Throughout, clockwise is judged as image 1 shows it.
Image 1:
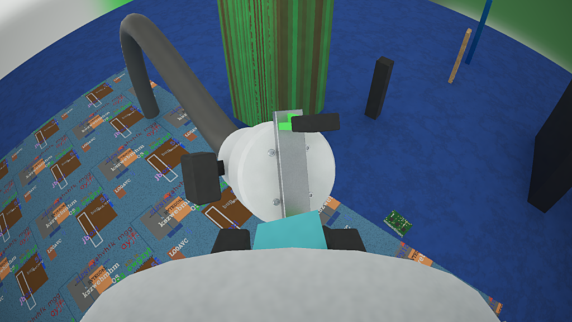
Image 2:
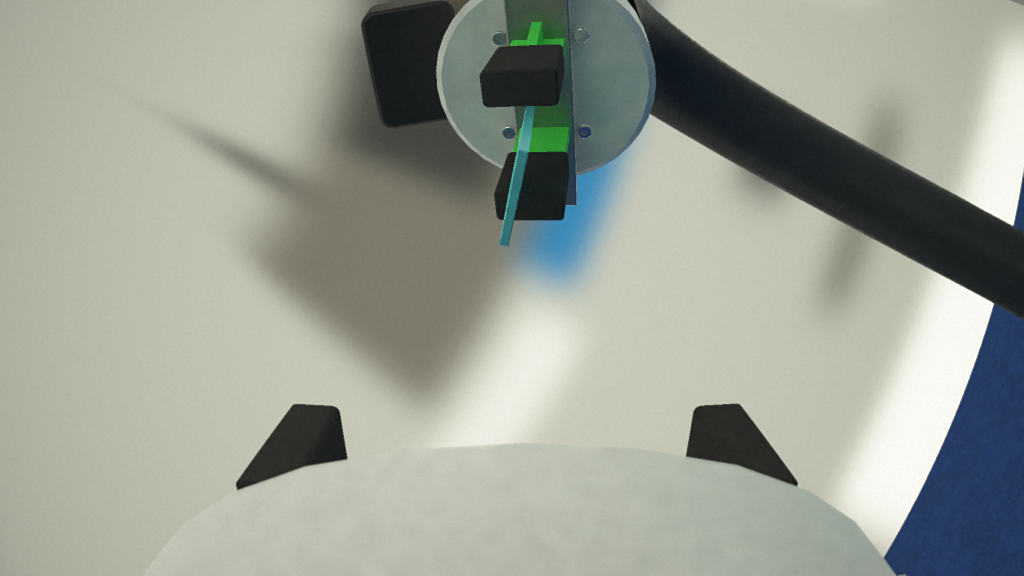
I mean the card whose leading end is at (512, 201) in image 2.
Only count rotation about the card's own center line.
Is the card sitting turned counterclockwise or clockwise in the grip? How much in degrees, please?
Counterclockwise, 15°
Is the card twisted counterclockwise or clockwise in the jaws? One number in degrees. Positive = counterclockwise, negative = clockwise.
15
